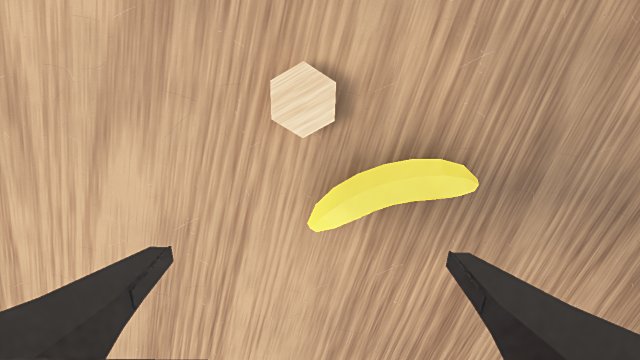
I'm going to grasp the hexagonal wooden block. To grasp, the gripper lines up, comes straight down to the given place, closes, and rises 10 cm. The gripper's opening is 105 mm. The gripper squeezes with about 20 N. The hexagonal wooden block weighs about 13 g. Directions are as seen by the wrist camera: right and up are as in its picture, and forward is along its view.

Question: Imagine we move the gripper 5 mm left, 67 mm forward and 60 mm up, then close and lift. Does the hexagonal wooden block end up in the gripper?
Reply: No

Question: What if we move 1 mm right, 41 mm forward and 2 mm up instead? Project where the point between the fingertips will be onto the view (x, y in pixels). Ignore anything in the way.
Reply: (315, 231)

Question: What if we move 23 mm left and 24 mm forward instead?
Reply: (264, 242)
